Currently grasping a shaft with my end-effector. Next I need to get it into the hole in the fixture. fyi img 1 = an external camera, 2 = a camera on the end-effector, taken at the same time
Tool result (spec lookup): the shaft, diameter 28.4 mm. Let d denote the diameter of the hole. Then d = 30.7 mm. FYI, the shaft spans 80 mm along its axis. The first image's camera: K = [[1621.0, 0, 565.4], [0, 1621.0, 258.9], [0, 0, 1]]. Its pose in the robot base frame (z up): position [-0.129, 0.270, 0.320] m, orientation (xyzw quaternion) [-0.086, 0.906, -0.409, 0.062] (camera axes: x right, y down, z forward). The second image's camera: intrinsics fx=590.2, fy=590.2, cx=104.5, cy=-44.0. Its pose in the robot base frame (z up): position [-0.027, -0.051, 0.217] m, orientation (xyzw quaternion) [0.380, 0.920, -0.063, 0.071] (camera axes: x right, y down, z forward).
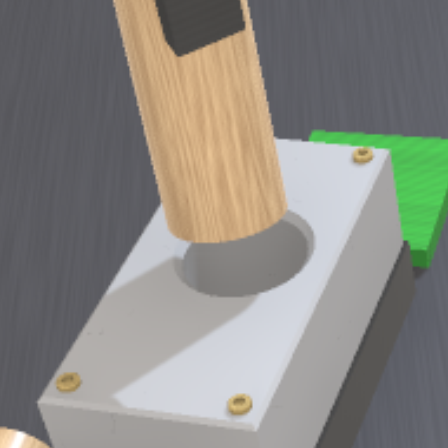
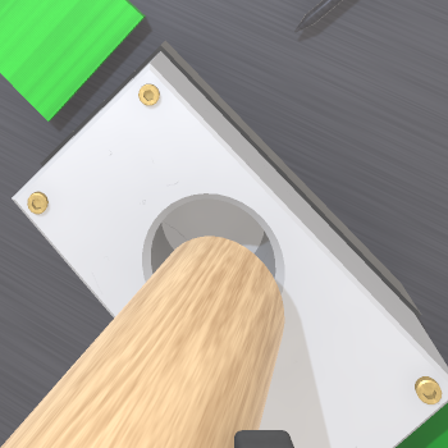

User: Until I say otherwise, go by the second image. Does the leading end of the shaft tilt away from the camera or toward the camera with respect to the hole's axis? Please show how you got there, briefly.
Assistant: Leading end at [218, 303]
30 mm back along its center line: [182, 372]
If it were straight, that would be at [220, 393]
The difference has a component of 13.6 px toward the camera
At about 5.96 px/mm, that's 13.6 / 5.96 = 2.3 mm
Its back end leans asin(2.3 / 30) = 4° that way, so its leading end points away from the camera
Answer: Away
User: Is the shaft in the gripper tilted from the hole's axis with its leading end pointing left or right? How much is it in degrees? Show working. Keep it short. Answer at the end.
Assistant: Leading end at [218, 303]
30 mm back along its center line: [182, 372]
If it were straight, that would be at [220, 393]
The difference has a component of 38.0 px left
At about 5.83 px/mm, that's 38.0 / 5.83 = 6.5 mm
Its back end leans asin(6.5 / 30) = 13° that way, so its leading end points right
Answer: Right, 13°
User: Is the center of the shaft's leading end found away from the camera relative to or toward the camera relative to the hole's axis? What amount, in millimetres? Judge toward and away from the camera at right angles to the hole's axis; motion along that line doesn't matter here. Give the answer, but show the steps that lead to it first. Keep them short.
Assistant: The second image: leading end at [218, 303], hole at [211, 265]
The first image: leading end at [227, 214], hole at [244, 249]
Let g be the gap along the axis, d the offset away from the second image's camera, and s the offset to the right in the second image
s ≈ 1.4 mm
In the second image it looks 7.5 mm out along the axis: 0.4 g + 0.92 d - 0.01 s = 7.5
In the first image it looks 8.9 mm out along the axis: 0.78 g - 0.18 d - 0.6 s = 8.9
Solving: g = 13.1 mm, d = 2.5 mm
Answer: Away, 2.5 mm
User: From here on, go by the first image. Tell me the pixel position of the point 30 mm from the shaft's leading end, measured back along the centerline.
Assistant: [202, 98]
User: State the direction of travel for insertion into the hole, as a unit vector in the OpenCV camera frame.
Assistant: [0.04, 0.75, 0.66]
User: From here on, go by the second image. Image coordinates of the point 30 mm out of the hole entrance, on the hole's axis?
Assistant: [211, 334]
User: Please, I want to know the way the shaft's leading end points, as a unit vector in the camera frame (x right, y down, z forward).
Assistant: [0.39, 0.13, 0.91]
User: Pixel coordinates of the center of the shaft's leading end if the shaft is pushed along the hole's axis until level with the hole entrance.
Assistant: [218, 276]
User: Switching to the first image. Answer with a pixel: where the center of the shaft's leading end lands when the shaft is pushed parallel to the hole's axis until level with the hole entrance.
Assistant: [237, 256]
